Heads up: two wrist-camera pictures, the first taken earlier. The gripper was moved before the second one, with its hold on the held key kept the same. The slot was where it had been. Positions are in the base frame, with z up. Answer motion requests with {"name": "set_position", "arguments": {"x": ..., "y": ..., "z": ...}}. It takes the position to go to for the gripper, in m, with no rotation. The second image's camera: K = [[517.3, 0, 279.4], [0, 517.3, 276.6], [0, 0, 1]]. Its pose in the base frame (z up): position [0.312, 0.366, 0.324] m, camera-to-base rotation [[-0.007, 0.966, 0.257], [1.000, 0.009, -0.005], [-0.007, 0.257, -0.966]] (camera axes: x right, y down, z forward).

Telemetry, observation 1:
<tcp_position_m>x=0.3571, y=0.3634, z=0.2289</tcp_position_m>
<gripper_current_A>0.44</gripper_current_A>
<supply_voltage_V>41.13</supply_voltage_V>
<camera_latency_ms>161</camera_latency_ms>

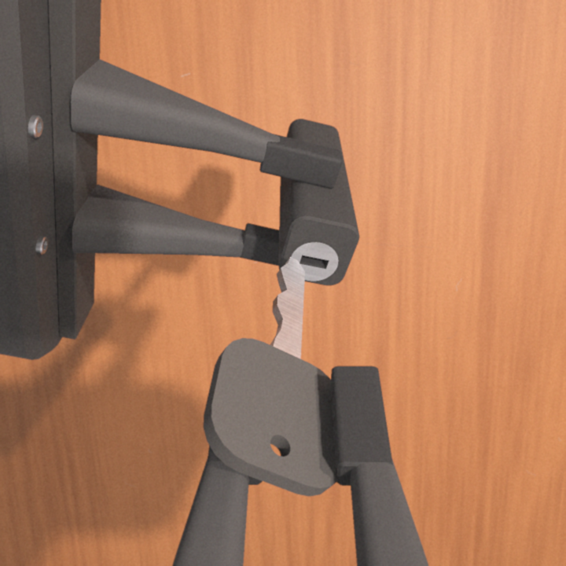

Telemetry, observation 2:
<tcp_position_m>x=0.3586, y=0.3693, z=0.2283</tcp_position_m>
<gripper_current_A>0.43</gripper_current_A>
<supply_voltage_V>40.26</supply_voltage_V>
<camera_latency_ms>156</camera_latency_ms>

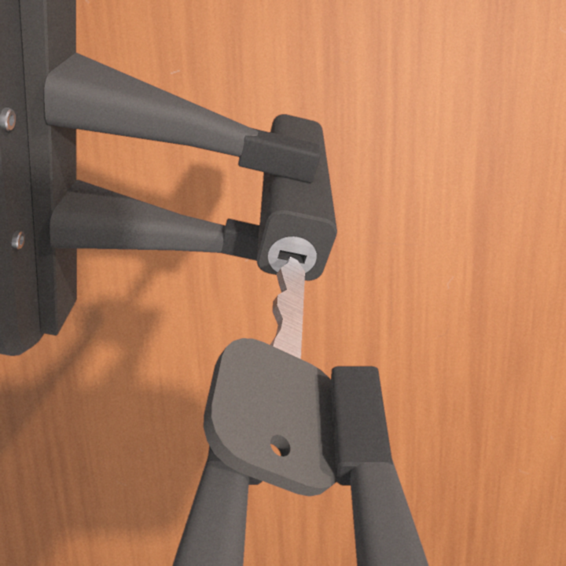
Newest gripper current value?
0.43 A

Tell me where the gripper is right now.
x=0.3586, y=0.3693, z=0.2283

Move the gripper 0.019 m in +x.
{"name": "set_position", "arguments": {"x": 0.3776, "y": 0.3693, "z": 0.2283}}

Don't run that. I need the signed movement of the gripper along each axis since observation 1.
x=0.0015, y=0.0059, z=-0.0006
